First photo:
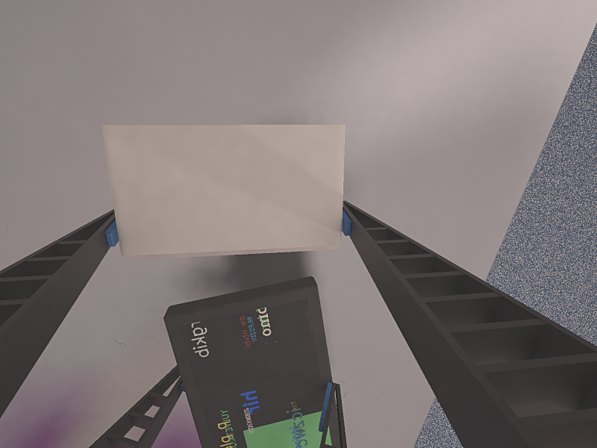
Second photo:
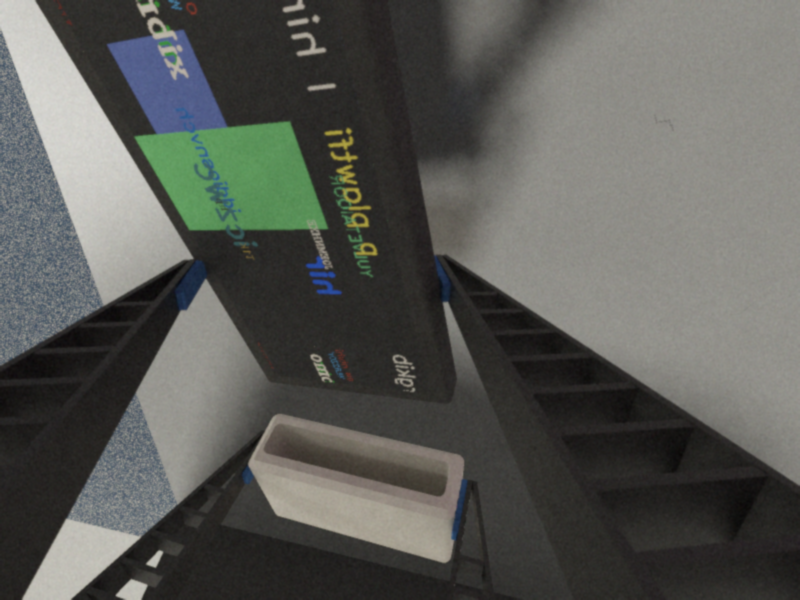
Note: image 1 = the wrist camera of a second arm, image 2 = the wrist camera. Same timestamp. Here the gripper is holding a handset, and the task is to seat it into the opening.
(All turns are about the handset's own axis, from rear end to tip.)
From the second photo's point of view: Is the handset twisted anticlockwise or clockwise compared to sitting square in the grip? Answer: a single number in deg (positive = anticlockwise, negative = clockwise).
-22.9
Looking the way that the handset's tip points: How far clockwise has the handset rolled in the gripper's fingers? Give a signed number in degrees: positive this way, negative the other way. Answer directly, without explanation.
22.9
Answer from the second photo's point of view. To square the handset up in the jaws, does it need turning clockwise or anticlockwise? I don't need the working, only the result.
Anticlockwise
